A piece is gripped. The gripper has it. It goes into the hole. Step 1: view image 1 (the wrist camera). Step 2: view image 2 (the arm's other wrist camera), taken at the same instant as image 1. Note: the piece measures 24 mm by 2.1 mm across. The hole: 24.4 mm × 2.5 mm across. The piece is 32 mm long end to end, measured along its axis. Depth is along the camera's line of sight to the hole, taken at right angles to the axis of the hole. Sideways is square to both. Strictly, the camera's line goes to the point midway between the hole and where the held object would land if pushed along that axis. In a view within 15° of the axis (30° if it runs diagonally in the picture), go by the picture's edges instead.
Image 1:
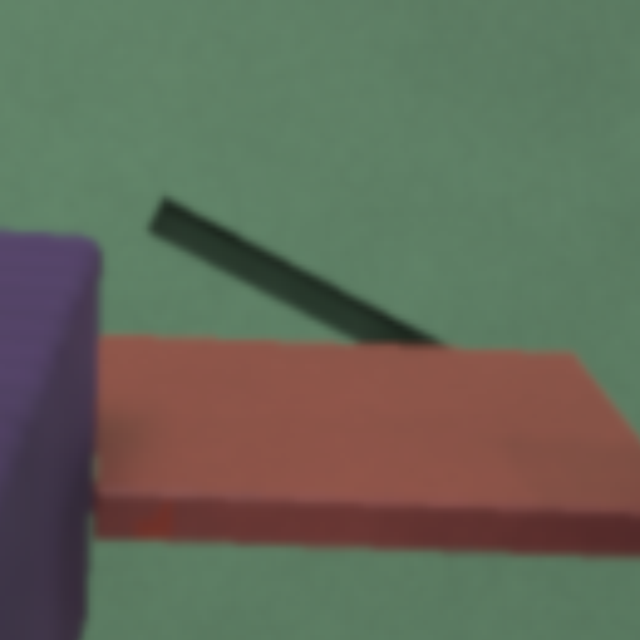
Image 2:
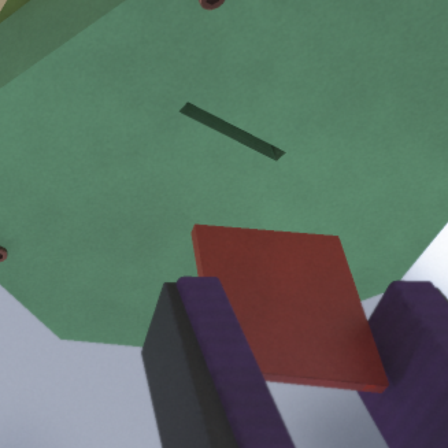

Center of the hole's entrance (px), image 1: [334, 308]
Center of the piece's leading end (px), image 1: [336, 363]
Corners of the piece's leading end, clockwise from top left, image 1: [100, 333], [572, 352], [570, 393], [97, 374]
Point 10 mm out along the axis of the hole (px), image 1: [340, 340]
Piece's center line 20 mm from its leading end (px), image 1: [370, 455]
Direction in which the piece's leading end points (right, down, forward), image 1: [-0.06, -0.02, 1.00]
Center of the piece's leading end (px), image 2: [263, 233]
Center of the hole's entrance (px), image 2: [233, 132]
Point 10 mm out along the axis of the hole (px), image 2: [243, 164]
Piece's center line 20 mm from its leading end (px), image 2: [285, 320]
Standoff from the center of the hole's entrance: 26 mm
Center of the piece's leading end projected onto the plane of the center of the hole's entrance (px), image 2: [234, 141]
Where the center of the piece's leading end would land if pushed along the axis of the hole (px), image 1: [321, 274]

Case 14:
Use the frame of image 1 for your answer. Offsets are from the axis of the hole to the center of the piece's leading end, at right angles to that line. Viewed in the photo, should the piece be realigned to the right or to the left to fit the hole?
Right

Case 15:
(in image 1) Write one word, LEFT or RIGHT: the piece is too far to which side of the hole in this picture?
LEFT

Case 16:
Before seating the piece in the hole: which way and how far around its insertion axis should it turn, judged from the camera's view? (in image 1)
clockwise 24.9°

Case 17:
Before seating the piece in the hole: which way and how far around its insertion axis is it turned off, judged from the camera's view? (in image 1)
counterclockwise 24.9°

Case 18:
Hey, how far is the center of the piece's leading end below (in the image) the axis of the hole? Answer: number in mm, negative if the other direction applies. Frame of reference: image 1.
-2

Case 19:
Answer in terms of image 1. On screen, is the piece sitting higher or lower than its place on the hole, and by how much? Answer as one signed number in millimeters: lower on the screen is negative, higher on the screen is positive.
+2 mm

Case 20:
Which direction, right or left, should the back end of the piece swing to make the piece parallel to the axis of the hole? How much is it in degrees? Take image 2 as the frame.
2.0° right

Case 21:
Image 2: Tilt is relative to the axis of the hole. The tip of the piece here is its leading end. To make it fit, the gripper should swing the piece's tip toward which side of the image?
Left
